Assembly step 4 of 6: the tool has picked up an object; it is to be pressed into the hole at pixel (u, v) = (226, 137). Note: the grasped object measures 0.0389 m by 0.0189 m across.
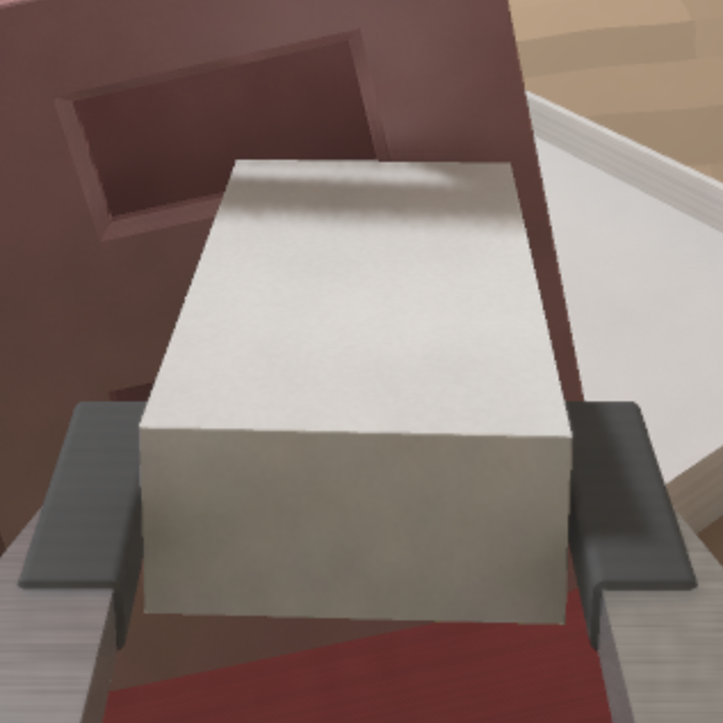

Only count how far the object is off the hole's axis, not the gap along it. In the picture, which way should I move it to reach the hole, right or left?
left
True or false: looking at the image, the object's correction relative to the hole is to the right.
False
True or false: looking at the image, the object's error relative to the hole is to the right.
True
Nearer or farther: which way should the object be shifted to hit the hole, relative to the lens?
Nearer
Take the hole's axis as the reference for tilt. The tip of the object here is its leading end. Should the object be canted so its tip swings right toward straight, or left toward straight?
Left
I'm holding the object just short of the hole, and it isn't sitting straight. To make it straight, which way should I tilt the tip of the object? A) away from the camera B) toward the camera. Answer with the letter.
B
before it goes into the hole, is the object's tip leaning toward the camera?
no
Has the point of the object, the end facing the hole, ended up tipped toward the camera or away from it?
Away from it
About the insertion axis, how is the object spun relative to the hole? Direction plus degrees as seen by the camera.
CW 12°
